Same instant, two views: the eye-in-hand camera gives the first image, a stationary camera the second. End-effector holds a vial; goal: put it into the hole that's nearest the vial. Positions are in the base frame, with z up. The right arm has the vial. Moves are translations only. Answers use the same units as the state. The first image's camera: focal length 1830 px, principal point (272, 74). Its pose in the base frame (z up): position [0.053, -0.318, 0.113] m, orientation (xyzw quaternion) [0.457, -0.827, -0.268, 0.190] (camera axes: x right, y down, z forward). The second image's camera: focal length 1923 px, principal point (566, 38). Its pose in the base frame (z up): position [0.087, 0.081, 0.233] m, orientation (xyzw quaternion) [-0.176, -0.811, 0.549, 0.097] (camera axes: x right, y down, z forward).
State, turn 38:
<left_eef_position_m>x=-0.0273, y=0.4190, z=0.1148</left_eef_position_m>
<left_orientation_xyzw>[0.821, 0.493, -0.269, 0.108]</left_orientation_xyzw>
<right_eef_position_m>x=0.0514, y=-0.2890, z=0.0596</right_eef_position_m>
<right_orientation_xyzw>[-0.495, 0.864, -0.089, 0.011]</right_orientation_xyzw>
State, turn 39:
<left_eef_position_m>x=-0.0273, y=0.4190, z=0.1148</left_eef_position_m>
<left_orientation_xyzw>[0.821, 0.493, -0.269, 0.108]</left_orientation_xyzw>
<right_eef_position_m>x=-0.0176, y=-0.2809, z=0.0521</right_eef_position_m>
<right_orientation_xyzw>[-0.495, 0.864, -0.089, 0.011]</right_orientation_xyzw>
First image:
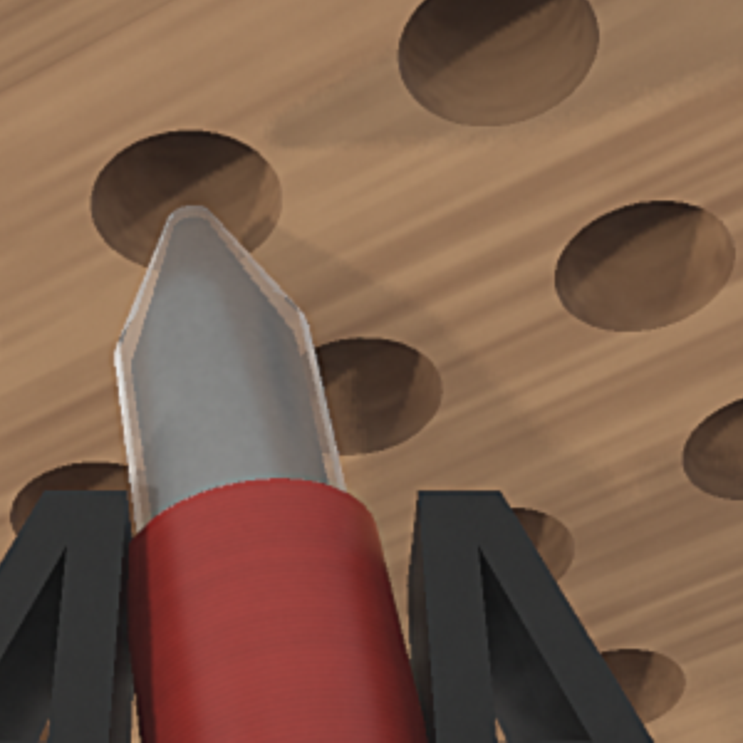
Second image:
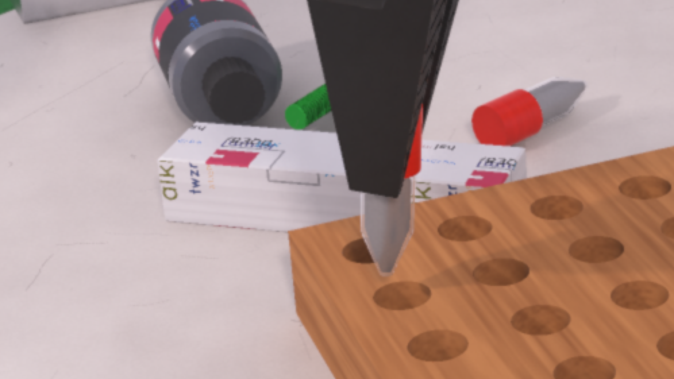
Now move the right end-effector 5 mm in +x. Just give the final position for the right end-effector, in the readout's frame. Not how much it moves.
x=-0.0126, y=-0.2809, z=0.0521

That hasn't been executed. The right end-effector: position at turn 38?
x=0.0514, y=-0.2890, z=0.0596

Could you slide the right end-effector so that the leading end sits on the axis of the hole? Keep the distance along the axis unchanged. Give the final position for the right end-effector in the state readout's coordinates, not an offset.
x=-0.0203, y=-0.2791, z=0.0521
